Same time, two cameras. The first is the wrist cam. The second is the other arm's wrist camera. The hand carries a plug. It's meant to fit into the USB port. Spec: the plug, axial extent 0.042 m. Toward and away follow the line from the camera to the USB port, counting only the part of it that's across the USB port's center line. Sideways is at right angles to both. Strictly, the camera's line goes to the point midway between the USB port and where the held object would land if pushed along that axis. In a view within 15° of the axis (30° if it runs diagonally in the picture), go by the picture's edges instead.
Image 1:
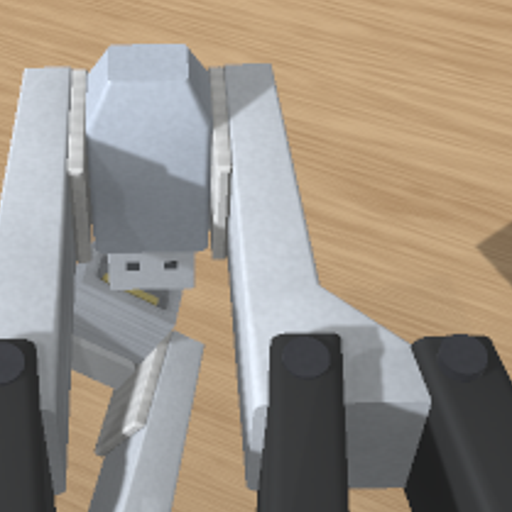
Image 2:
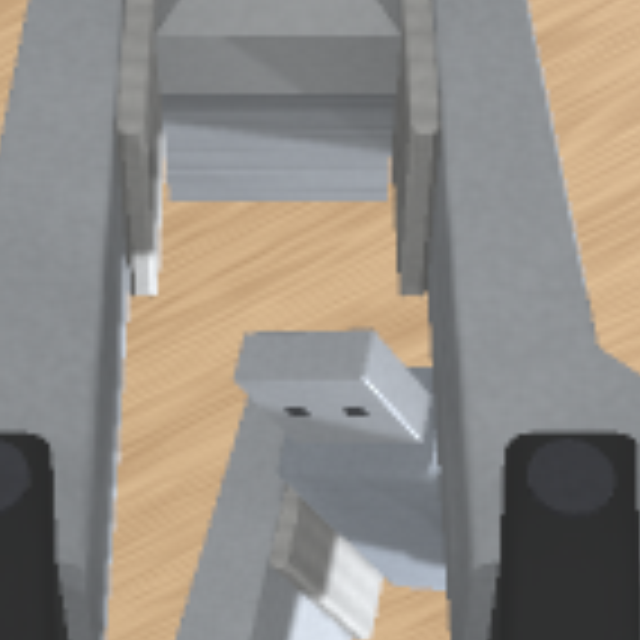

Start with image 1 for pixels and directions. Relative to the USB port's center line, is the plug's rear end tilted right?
no
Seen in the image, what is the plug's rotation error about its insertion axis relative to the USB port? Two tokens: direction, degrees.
anticlockwise 13
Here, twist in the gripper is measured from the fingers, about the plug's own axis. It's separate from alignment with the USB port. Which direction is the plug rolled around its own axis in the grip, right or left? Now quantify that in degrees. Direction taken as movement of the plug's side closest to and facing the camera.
0°
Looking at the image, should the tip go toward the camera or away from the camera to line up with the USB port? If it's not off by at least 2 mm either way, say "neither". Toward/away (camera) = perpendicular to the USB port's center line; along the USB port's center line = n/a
away
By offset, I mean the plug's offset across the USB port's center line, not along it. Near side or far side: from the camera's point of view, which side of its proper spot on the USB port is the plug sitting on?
Near side
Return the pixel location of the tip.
(152, 277)
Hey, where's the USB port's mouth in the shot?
(134, 282)
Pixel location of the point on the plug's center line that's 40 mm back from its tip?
(148, 74)
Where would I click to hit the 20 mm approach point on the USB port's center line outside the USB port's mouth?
(192, 211)
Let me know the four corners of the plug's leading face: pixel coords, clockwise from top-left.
(110, 265), (193, 264), (194, 289), (110, 291)
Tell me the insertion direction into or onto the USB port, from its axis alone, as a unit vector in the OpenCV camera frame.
[-0.44, 0.63, 0.65]
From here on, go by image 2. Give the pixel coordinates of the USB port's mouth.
(278, 151)
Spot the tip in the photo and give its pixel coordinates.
(301, 354)
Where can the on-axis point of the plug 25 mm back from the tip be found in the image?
(424, 484)
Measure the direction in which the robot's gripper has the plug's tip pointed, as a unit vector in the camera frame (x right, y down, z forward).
[-0.44, -0.57, -0.70]
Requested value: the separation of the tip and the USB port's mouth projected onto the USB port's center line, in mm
14.6 mm
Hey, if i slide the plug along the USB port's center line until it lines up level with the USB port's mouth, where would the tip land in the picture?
(303, 267)
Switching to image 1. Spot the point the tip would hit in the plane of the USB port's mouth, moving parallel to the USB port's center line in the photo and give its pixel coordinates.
(110, 327)
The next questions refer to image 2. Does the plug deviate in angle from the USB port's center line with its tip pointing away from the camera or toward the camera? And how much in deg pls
away, 4°
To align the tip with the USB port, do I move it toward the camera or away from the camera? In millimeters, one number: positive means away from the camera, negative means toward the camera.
+10.1
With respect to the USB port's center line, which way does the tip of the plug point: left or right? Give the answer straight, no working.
left
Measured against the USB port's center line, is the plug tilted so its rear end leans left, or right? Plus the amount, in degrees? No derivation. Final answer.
right, 26°
